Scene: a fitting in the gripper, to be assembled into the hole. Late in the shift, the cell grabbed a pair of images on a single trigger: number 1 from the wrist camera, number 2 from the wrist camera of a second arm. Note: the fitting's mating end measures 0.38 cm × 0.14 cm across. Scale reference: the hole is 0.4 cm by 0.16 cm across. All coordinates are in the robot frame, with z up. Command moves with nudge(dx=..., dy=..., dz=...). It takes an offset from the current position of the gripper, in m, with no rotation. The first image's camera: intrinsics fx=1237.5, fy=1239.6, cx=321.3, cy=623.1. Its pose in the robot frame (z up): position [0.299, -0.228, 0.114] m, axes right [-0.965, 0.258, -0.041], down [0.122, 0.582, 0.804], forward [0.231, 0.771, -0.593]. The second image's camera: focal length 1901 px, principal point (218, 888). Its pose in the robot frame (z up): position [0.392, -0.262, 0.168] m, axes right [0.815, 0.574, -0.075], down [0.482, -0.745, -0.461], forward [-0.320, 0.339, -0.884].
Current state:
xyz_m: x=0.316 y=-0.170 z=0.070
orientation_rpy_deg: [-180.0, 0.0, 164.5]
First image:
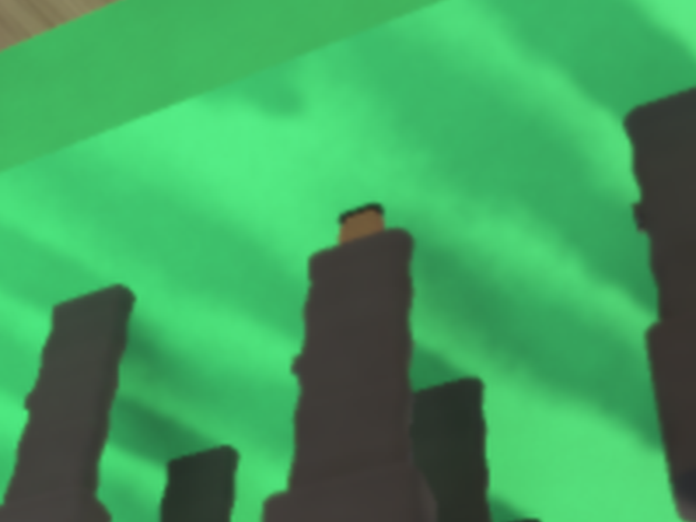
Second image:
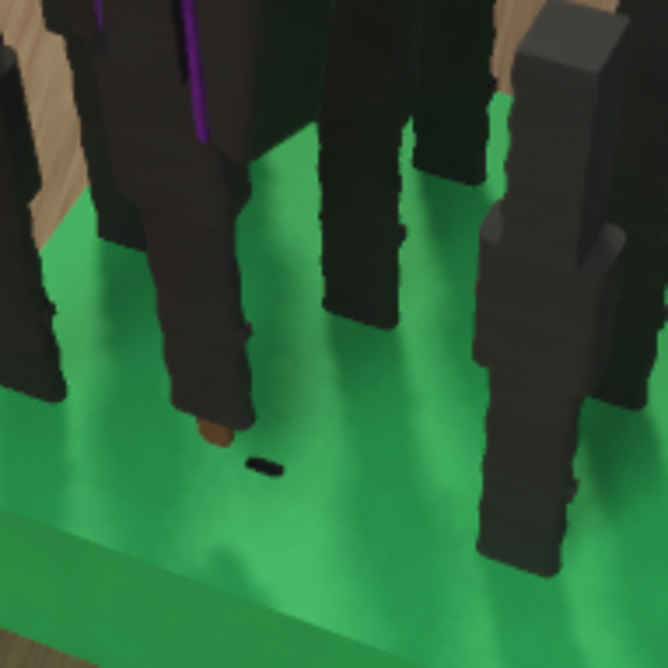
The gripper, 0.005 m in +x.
nudge(dx=0.005, dy=0.000, dz=0.000)

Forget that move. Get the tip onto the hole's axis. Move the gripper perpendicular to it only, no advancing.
nudge(dx=0.001, dy=0.005, dz=0.000)
